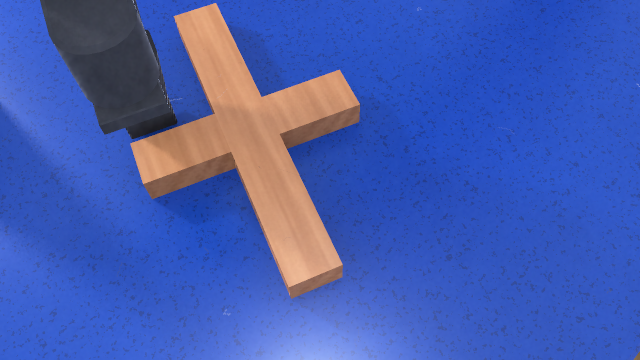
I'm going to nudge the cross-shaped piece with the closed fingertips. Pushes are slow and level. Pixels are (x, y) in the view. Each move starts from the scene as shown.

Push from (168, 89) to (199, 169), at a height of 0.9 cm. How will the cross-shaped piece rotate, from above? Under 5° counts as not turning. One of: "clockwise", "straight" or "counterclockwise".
counterclockwise

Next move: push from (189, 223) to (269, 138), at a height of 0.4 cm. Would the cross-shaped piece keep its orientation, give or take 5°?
No.

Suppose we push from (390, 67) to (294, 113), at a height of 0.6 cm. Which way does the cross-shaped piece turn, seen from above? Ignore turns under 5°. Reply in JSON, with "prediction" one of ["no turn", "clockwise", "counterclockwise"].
{"prediction": "no turn"}

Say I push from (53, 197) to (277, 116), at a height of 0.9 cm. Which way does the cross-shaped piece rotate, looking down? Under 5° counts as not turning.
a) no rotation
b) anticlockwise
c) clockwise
a

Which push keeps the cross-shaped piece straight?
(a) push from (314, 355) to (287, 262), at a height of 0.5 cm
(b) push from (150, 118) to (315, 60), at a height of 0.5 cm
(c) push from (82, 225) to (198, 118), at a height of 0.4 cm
(a)

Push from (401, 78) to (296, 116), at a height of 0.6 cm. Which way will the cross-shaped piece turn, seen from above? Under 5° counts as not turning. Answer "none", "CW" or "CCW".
none

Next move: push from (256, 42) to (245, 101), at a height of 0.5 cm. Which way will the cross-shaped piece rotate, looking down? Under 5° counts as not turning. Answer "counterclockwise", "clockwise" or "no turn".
counterclockwise

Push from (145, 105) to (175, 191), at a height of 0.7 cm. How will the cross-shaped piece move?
It slides, and turns counterclockwise by about 30° (seen from above).

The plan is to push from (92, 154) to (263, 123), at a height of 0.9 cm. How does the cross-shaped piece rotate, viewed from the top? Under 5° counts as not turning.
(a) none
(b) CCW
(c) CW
a
